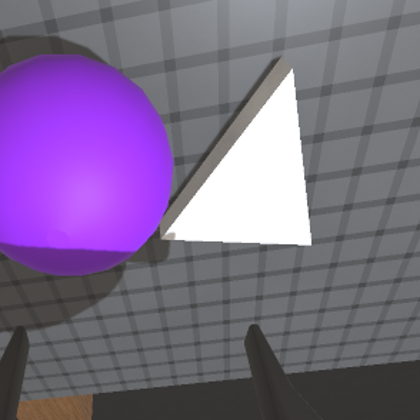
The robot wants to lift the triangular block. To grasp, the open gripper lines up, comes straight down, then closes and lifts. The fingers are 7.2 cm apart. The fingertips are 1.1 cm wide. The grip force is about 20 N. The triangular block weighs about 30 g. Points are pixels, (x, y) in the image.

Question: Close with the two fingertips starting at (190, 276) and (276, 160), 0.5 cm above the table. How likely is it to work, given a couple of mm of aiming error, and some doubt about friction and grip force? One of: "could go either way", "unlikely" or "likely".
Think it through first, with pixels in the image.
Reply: Way in: a finger hits the triangular block at (274, 163).
Answer: unlikely
